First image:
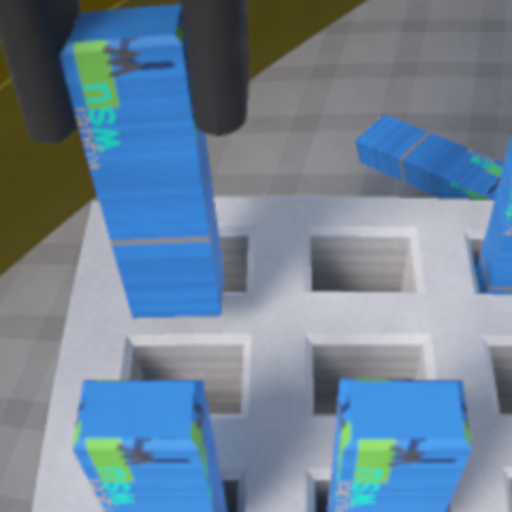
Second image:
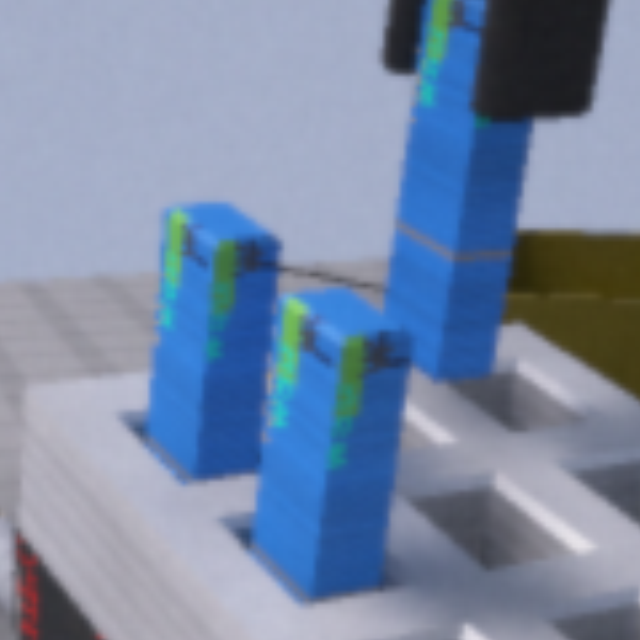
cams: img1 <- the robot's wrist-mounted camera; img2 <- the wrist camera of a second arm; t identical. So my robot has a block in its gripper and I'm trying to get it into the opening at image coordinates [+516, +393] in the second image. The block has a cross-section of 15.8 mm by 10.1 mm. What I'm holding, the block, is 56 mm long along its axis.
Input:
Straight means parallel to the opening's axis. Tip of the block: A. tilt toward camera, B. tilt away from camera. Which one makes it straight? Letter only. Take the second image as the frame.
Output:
B
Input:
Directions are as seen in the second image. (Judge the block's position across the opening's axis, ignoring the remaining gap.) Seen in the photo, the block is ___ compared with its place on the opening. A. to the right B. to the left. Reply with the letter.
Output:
B
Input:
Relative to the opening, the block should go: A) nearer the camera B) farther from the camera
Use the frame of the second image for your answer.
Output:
B
